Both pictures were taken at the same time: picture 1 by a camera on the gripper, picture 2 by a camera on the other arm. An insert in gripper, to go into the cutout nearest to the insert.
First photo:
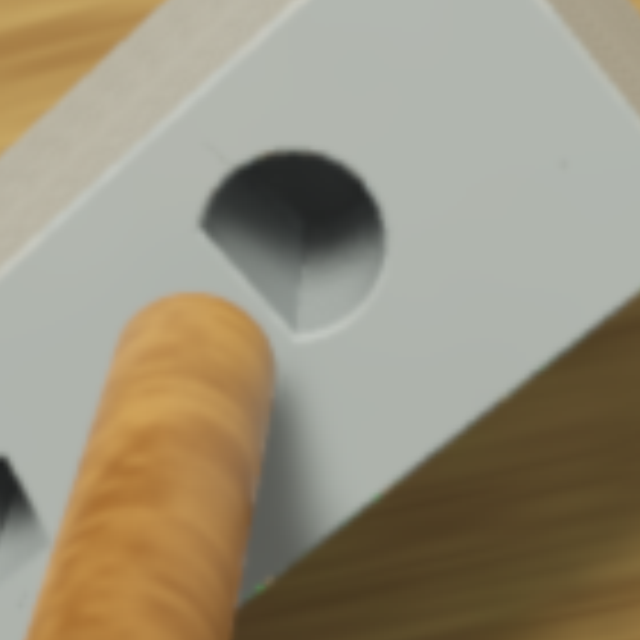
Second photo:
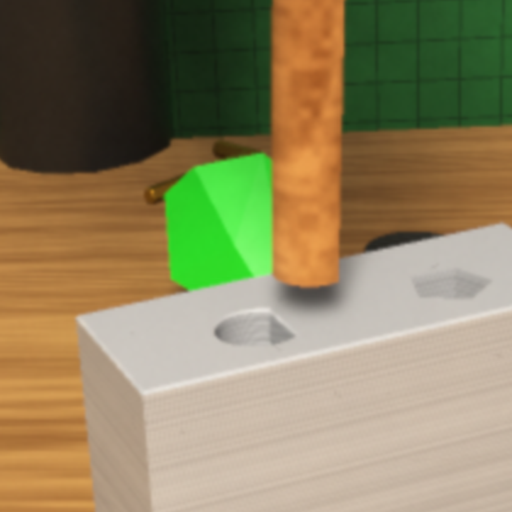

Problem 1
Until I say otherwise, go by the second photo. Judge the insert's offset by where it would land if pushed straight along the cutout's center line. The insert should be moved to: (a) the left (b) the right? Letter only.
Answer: a
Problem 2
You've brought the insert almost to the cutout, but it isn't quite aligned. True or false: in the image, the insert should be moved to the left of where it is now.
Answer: True
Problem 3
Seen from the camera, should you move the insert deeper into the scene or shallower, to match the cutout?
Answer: Shallower
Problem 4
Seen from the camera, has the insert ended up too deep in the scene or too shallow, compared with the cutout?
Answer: Too deep
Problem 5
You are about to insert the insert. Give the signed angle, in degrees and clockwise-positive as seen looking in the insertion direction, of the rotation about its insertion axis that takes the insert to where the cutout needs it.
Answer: -12.3°
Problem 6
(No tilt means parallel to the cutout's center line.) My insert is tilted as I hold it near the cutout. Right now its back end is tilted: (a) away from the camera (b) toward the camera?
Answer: a
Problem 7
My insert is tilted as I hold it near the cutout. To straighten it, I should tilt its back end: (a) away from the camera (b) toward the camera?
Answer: b
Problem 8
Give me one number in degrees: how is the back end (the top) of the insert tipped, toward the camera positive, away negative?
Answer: -1.7°
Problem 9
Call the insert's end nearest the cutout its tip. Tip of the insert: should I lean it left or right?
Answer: Right.
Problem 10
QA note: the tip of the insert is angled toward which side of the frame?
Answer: Left
